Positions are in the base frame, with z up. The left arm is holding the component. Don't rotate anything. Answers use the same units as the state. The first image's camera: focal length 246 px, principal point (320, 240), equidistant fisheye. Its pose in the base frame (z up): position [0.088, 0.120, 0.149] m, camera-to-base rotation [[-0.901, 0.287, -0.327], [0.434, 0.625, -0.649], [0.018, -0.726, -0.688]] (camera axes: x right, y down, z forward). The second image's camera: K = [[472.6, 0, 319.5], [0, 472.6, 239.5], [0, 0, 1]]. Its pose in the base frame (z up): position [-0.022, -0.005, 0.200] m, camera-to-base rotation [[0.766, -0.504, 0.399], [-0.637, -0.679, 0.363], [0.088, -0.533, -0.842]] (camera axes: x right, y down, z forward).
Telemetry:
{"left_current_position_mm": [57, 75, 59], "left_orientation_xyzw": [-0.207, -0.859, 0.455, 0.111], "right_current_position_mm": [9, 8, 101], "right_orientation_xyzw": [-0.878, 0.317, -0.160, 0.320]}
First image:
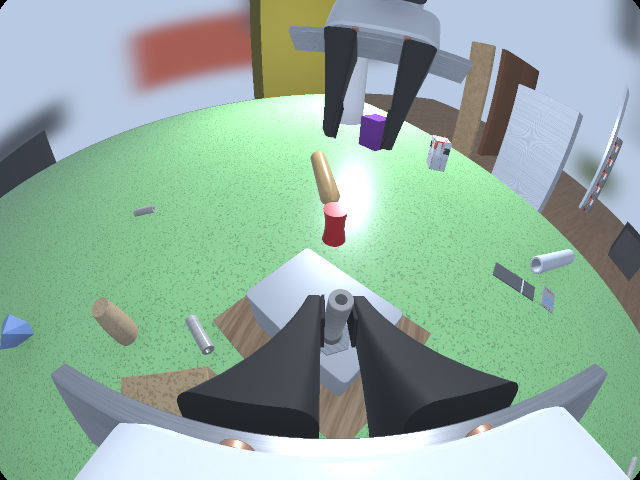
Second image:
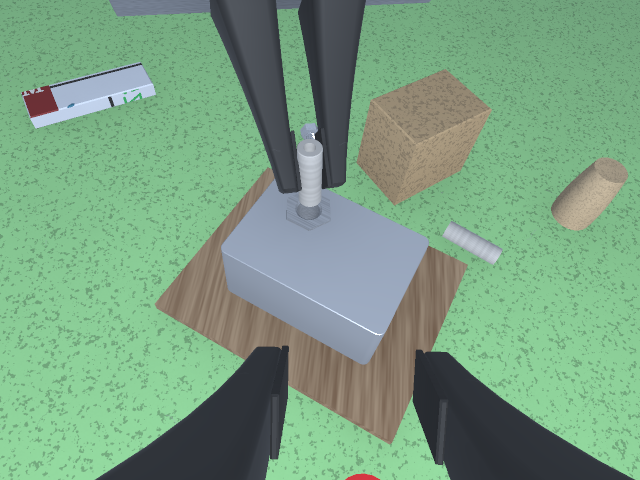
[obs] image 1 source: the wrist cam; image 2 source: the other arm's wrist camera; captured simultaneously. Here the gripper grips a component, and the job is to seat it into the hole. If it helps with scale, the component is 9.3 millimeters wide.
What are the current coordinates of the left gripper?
[57, 75, 59]
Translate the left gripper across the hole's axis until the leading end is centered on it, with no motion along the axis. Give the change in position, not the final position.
[-1, -1, 0]
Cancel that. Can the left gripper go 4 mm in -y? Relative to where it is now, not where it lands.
[0, -4, 0]
